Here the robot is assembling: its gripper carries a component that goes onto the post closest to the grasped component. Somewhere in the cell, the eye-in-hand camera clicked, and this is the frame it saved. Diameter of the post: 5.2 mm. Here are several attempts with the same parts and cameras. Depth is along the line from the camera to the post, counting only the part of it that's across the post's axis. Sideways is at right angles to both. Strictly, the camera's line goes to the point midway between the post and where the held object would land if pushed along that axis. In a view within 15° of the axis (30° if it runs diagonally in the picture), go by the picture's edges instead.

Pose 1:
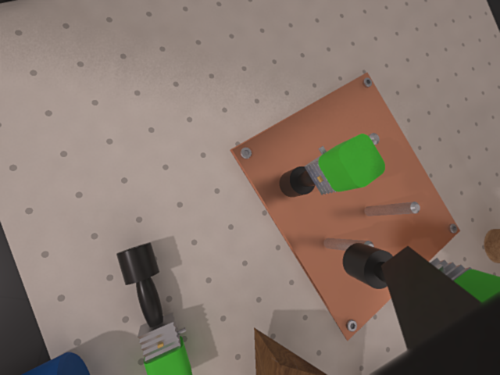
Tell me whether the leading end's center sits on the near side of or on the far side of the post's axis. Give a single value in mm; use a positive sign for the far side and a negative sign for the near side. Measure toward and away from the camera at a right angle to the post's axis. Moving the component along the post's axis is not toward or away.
-7.4
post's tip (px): [370, 247]
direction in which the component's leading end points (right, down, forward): [-0.26, -0.02, 0.96]

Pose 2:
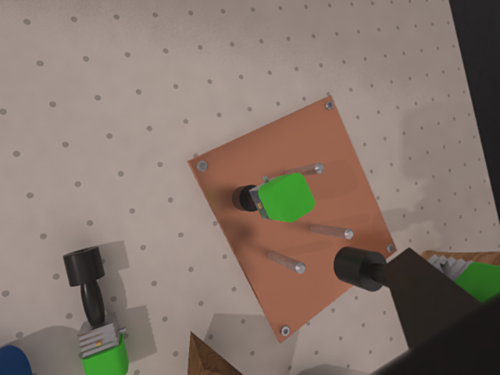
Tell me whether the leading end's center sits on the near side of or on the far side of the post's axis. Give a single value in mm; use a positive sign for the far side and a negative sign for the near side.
+3.3
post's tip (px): [302, 268]
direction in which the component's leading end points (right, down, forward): [-0.42, 0.04, 0.91]

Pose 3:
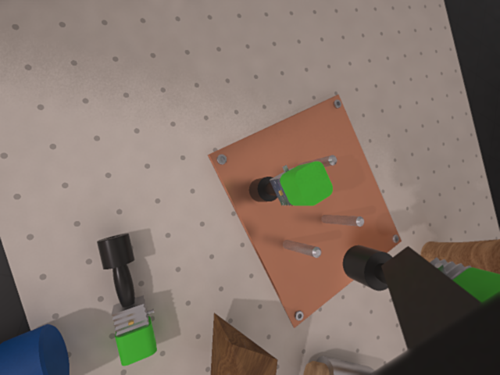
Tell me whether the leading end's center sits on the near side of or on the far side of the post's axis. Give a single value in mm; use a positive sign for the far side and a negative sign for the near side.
-1.5
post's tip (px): [318, 252]
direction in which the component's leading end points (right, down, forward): [-0.27, 0.01, 0.96]

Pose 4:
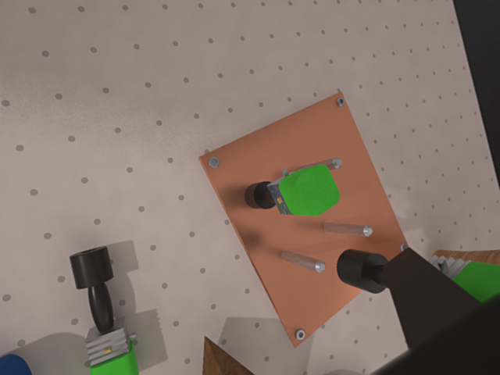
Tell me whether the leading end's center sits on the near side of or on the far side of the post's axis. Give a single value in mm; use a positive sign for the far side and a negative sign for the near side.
+1.4
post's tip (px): [322, 267]
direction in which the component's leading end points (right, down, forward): [-0.37, 0.07, 0.92]

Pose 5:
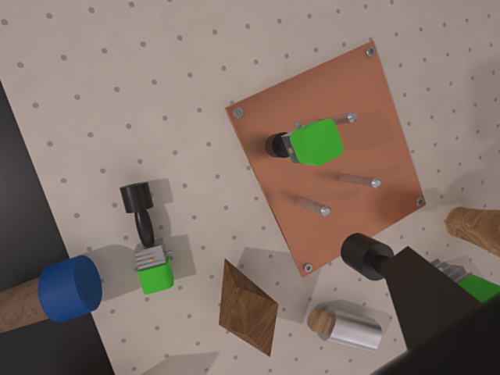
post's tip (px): [327, 211]
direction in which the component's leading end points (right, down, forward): [-0.26, -0.14, 0.95]
